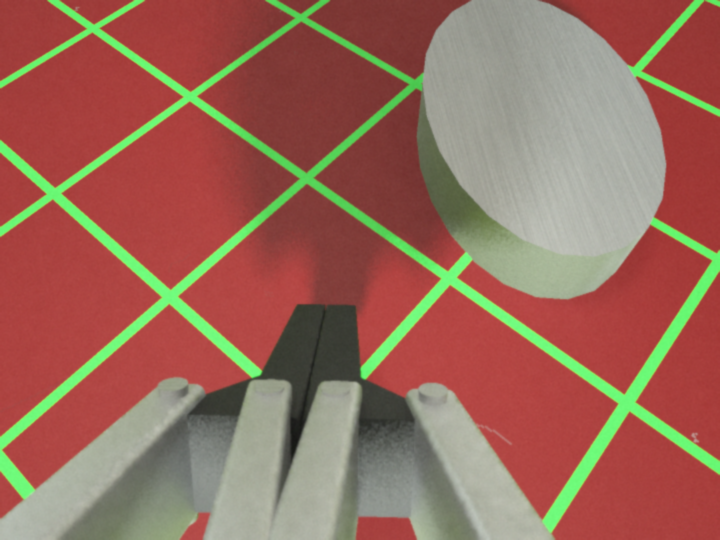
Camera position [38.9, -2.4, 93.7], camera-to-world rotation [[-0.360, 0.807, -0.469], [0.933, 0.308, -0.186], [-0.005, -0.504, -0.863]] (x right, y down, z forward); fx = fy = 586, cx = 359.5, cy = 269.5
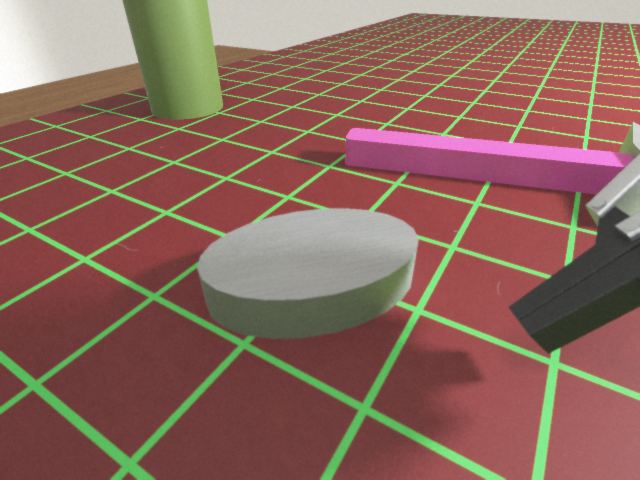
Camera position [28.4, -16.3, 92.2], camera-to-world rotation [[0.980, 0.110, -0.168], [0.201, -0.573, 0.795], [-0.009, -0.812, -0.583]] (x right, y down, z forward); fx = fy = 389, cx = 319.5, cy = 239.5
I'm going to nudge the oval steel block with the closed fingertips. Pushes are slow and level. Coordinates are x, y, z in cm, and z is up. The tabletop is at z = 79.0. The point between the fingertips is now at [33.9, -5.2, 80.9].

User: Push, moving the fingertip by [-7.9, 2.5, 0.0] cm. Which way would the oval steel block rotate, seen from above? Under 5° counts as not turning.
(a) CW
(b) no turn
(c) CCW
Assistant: b
